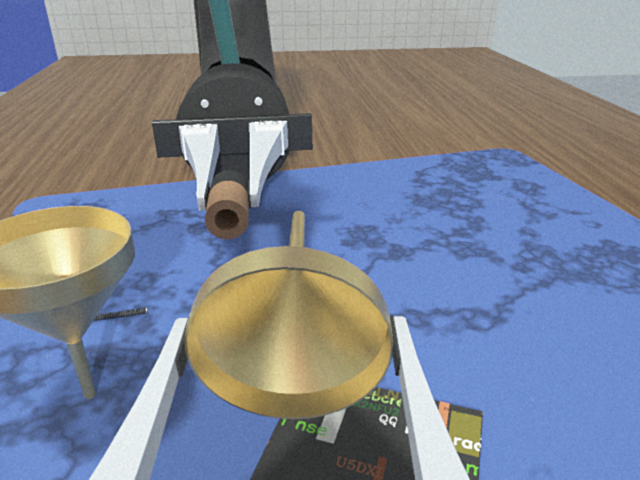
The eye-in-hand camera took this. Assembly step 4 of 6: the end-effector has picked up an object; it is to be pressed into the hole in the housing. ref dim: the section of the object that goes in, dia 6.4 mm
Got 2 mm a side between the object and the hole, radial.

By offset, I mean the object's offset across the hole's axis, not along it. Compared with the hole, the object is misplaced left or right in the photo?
Right
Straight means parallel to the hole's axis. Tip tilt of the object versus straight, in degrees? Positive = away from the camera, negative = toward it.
-7°
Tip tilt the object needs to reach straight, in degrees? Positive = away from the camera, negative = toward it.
+7°
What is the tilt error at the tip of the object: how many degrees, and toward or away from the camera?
7° toward the camera
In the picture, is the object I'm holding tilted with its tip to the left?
No
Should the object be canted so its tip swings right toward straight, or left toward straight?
Left
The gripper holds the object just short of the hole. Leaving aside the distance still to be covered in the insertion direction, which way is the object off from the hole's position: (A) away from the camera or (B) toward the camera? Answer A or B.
B
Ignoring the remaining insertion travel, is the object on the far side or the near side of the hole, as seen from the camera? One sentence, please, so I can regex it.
It is on the near side.
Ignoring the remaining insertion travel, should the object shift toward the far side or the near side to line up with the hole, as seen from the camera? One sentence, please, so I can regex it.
It should shift toward the far side.
